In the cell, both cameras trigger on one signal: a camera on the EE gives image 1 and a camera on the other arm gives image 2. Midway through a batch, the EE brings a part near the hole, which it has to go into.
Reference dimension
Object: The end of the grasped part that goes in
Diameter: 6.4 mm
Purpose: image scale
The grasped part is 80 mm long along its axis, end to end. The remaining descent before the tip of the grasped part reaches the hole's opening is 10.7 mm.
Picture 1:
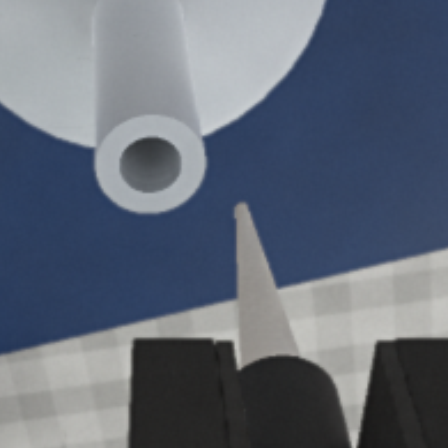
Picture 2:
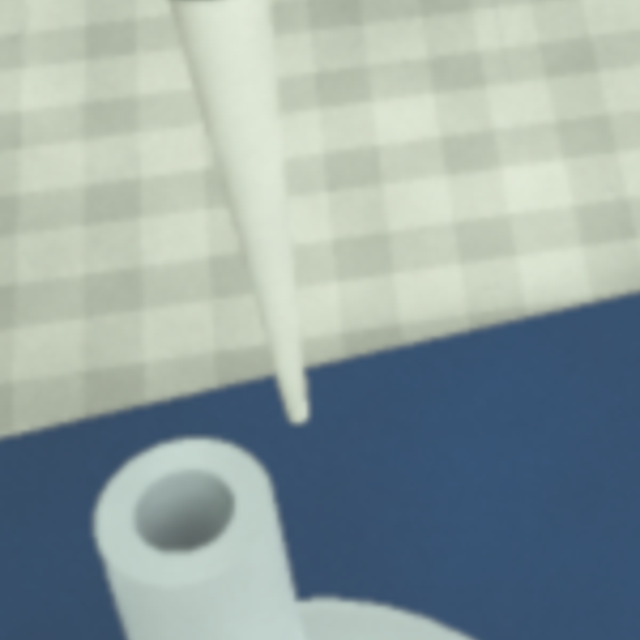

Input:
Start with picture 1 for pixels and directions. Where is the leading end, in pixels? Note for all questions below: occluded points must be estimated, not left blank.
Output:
[241, 208]

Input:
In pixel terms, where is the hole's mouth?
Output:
[150, 165]

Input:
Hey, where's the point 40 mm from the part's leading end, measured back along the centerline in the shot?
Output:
[277, 401]

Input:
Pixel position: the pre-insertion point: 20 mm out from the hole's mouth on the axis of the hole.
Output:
[158, 257]

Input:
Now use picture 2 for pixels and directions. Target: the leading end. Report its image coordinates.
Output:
[298, 415]

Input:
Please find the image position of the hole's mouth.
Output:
[184, 510]

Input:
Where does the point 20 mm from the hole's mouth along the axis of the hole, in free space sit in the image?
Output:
[139, 340]

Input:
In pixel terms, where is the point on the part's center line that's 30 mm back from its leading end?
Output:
[236, 86]

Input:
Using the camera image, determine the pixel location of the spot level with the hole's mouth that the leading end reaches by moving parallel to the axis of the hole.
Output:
[315, 503]

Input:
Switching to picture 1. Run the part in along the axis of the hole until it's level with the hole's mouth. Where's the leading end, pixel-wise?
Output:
[232, 160]

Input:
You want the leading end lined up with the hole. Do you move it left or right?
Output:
left

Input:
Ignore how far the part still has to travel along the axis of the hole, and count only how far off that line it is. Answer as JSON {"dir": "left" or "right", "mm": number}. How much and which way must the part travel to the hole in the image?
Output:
{"dir": "left", "mm": 10}

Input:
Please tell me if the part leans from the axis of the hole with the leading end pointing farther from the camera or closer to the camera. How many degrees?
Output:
farther, 6.4°

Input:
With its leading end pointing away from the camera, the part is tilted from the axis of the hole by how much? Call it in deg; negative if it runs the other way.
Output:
6.4

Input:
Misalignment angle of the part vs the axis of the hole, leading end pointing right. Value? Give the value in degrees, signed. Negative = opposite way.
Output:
0.3
